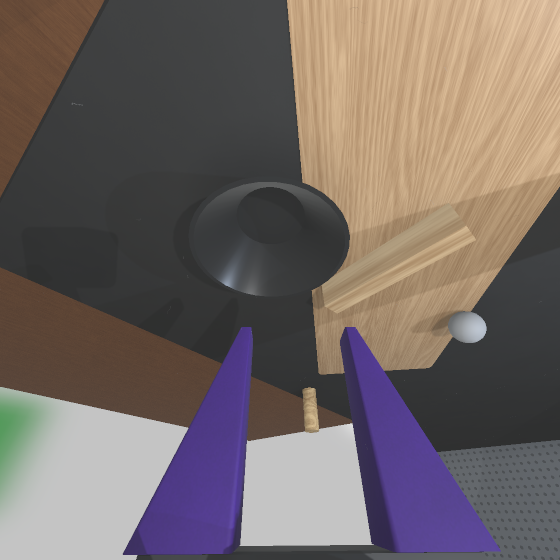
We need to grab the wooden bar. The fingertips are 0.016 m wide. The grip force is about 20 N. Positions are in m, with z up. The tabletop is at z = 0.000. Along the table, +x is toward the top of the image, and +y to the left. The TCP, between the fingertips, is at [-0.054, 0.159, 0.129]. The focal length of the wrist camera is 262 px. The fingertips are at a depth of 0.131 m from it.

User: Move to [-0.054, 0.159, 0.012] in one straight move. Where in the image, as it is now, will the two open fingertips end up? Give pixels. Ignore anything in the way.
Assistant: [261, 202] and [318, 202]

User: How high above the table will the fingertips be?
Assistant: 0.012 m

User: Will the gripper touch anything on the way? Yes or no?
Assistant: Yes

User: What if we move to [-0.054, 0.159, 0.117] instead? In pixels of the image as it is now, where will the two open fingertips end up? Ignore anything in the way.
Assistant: [253, 313] and [338, 313]

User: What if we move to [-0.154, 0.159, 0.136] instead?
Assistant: [262, 406] and [320, 406]

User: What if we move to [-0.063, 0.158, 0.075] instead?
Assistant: [259, 267] and [327, 267]
